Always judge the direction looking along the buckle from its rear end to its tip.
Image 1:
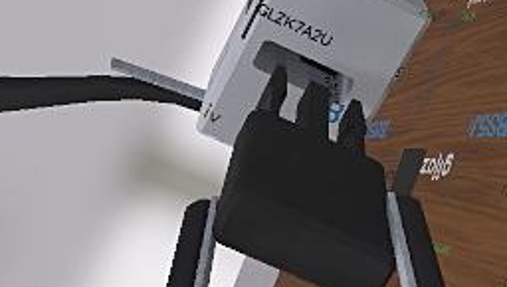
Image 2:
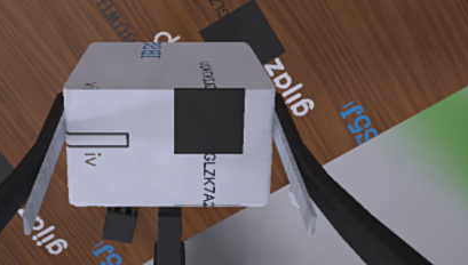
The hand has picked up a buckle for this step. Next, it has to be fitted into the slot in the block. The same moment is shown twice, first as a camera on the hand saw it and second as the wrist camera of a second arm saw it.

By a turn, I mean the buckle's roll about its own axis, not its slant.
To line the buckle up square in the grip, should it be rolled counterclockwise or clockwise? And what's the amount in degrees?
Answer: 27 degrees counterclockwise
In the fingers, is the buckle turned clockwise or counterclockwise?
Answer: Clockwise
